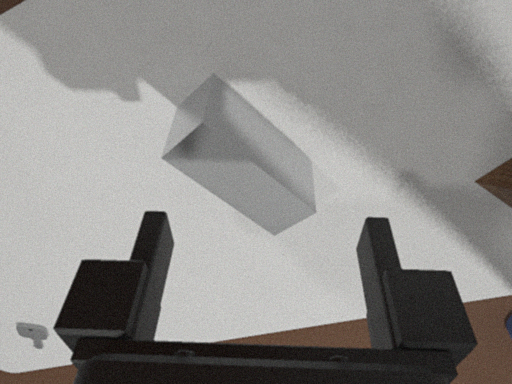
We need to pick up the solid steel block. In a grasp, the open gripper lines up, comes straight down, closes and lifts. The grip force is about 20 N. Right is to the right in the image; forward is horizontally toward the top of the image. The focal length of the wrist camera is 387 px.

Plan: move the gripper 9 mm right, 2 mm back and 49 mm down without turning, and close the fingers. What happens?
A finger hits the solid steel block on the way in.

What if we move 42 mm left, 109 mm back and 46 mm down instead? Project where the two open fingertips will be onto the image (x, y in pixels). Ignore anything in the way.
[146, 277] and [246, 280]

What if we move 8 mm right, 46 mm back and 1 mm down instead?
[208, 293] and [358, 298]

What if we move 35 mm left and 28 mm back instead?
[93, 268] and [254, 273]

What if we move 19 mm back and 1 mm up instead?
[179, 260] and [350, 266]

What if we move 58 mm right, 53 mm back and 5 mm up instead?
[325, 318] and [476, 323]

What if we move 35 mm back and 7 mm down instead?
[187, 266] and [341, 271]

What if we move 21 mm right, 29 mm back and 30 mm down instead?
[240, 216] and [384, 220]
